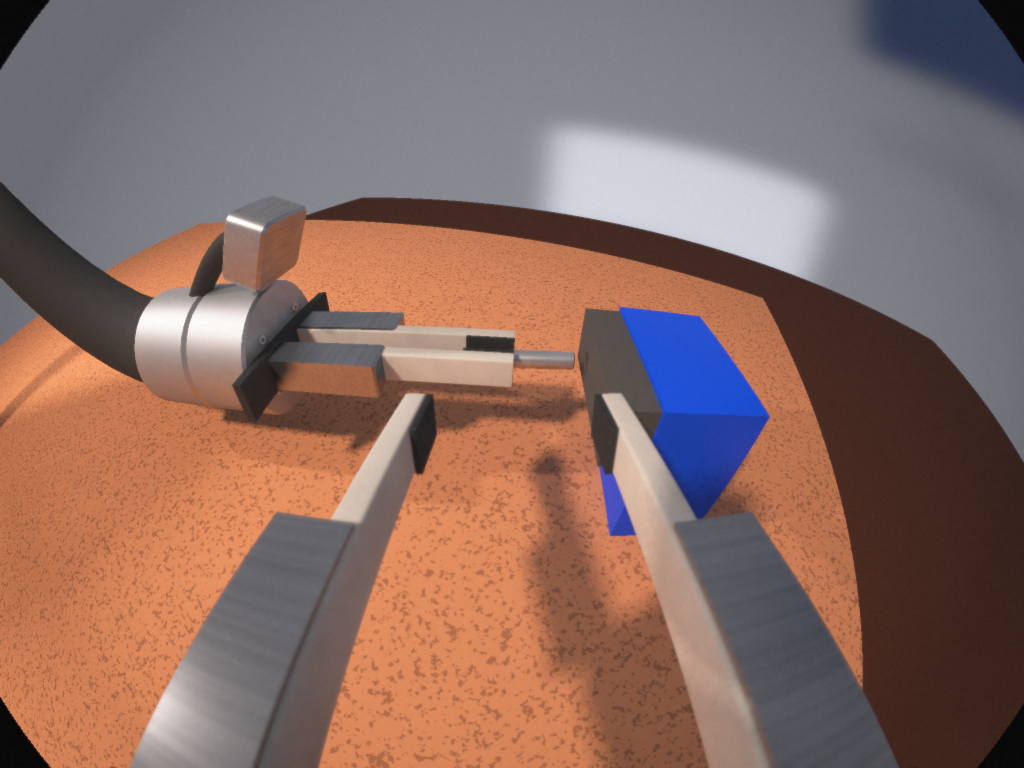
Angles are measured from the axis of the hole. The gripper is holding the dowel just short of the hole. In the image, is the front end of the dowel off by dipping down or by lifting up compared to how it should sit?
up
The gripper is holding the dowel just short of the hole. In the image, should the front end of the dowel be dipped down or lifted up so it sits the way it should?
down
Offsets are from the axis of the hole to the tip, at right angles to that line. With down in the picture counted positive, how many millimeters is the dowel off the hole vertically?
-0.7 mm
